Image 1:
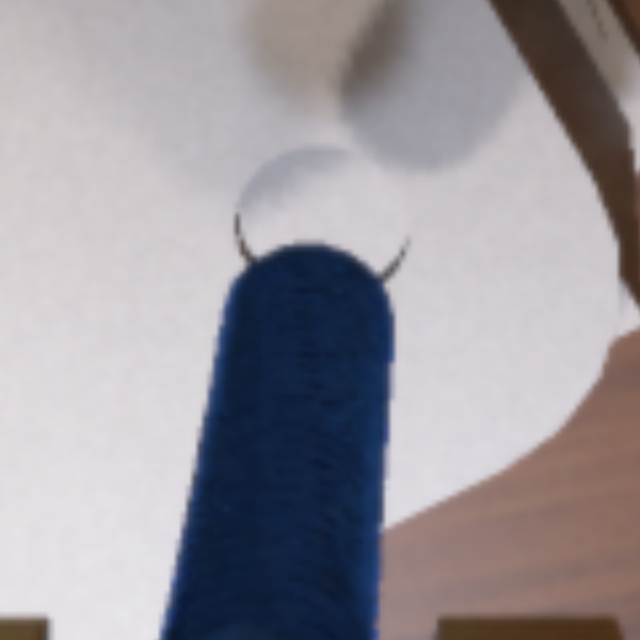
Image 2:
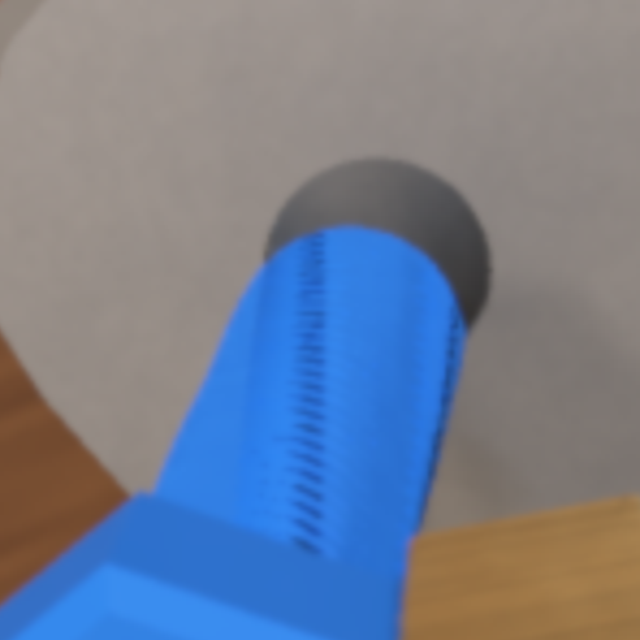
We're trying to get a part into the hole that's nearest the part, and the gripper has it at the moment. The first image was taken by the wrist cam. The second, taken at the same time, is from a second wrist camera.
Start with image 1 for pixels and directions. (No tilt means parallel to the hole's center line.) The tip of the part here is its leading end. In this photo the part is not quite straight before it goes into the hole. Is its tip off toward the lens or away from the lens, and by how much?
Away from the lens, 2°
